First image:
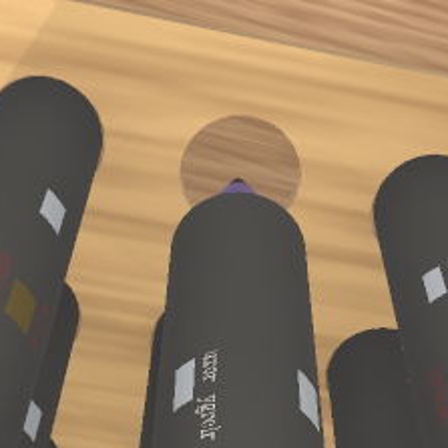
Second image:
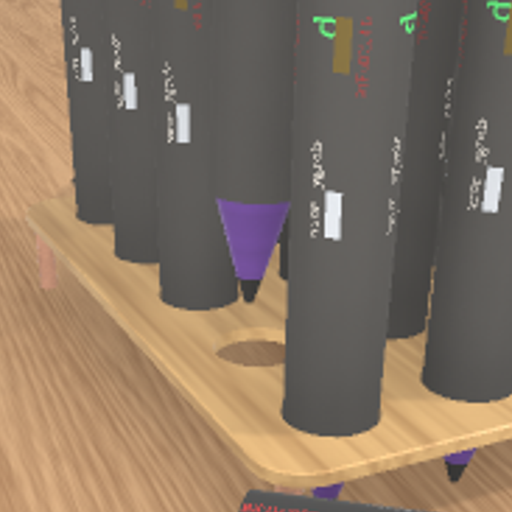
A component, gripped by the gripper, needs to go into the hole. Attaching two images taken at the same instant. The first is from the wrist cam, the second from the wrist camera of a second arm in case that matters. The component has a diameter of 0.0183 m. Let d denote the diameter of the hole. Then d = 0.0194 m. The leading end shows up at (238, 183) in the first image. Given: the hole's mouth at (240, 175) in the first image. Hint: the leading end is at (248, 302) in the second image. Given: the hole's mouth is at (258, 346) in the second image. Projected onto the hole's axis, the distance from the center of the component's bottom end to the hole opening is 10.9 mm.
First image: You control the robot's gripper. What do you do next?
Tilt the component's back end 2.6° toward the camera, pivoting on its leading end. Shift the component 2.9 mm away from the camera. Then guide it straight in.
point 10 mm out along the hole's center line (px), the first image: (240, 199)
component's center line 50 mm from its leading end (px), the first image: (238, 363)
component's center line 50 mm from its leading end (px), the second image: (261, 40)
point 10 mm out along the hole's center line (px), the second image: (259, 302)
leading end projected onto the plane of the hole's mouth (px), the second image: (248, 350)
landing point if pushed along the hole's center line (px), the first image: (238, 157)
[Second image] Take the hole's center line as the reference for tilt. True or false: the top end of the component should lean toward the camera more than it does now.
True
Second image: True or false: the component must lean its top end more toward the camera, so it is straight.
True
